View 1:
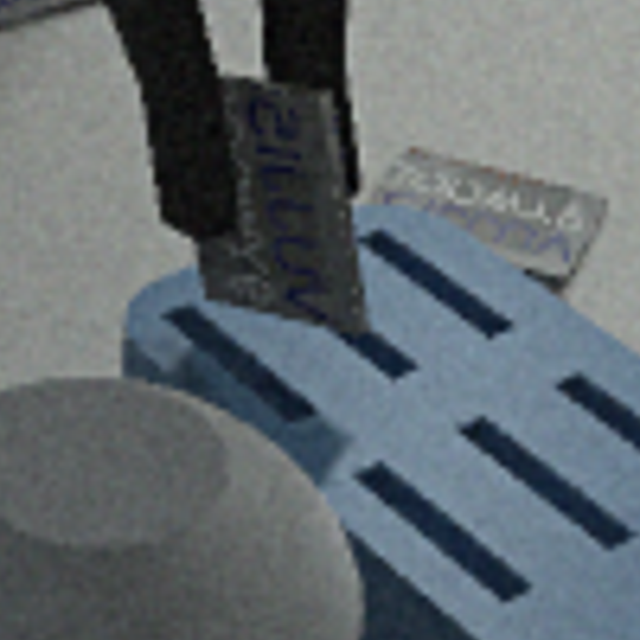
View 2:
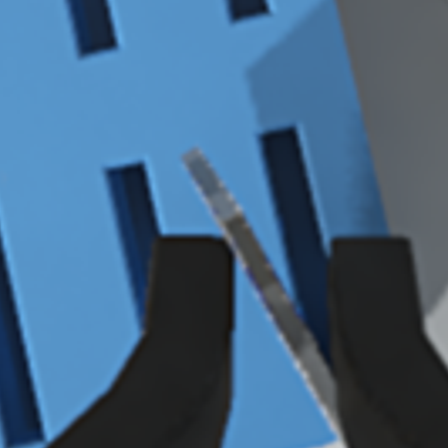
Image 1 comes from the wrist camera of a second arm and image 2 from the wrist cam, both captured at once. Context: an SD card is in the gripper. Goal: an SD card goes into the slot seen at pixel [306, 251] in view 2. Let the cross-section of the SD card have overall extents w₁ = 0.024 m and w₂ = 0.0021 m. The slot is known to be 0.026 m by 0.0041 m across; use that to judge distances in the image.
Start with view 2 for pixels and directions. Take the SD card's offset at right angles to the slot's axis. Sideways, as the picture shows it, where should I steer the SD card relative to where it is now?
Further right

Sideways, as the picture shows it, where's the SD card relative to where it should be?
Too far left

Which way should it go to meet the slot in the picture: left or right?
Right

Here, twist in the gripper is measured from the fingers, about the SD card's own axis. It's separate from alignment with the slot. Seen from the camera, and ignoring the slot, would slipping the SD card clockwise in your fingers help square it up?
Yes

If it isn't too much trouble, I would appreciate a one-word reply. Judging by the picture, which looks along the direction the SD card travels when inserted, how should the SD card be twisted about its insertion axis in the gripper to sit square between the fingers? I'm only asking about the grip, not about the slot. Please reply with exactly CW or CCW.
CW

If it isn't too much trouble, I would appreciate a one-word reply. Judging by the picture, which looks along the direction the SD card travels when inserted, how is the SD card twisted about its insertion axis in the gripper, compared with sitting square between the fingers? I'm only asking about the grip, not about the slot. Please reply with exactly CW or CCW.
CCW

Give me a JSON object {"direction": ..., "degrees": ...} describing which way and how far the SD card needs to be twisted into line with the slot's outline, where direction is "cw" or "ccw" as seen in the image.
{"direction": "cw", "degrees": 16}

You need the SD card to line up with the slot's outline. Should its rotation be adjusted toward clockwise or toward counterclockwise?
It should be adjusted toward clockwise.

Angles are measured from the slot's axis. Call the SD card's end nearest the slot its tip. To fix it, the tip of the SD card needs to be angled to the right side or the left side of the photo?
It needs to be angled to the right side.

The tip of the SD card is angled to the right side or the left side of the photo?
It is angled to the left side.

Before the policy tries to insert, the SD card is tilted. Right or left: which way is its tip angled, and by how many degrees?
Left, 10 degrees

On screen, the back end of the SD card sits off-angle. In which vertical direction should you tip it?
Up
